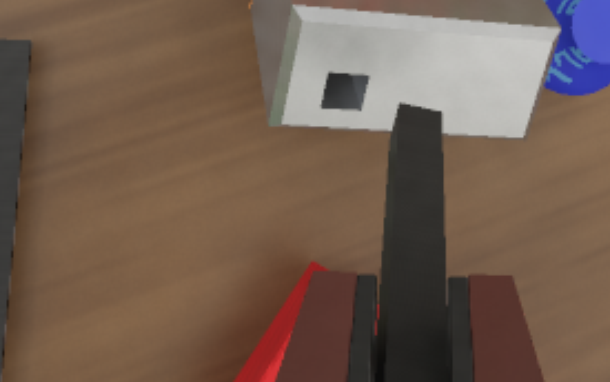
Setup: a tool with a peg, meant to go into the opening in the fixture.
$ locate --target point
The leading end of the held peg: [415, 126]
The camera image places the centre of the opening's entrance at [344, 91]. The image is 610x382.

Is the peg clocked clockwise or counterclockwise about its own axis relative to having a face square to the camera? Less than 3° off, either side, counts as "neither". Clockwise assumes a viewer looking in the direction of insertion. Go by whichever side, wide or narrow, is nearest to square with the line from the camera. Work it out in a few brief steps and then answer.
Across its tip, its midline runs from [394, 121] to [436, 130]
Square to the camera, that would run from [393, 125] to [437, 126]
So it's rolled about 12° clockwise
Answer: Clockwise
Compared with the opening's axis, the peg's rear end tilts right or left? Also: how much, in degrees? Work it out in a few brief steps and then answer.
Tip at [415, 126]
50 mm back along its center line: [411, 337]
If it were straight, that would be at [502, 373]
The difference has a component of 76.9 px left
At about 8.44 px/mm, that's 76.9 / 8.44 = 9.1 mm
Its rear end leans asin(9.1 / 50) = 10° that way, so its tip points right
Answer: Left, 10°
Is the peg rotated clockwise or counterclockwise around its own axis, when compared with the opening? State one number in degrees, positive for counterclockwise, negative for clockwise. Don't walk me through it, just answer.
-1
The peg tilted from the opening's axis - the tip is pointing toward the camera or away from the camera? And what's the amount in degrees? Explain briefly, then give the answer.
Tip at [415, 126]
50 mm back along its center line: [411, 337]
If it were straight, that would be at [502, 373]
The difference has a component of 52.9 px toward the camera
At about 5.84 px/mm, that's 52.9 / 5.84 = 9.1 mm
Its rear end leans asin(9.1 / 50) = 10° that way, so its tip points away from the camera
Answer: Away, 10°
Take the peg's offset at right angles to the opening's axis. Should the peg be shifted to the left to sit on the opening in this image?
Yes
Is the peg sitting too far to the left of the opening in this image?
No
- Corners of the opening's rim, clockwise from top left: [328, 72], [369, 75], [361, 110], [320, 108]
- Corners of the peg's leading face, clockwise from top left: [399, 102], [442, 111], [431, 149], [389, 140]
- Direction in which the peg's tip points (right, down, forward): [0.01, -0.32, 0.95]
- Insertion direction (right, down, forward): [-0.21, -0.43, 0.88]
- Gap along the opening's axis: 14.2 mm
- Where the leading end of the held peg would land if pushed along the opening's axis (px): [398, 77]
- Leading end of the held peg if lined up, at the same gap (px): [358, 142]
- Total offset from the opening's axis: 9.5 mm
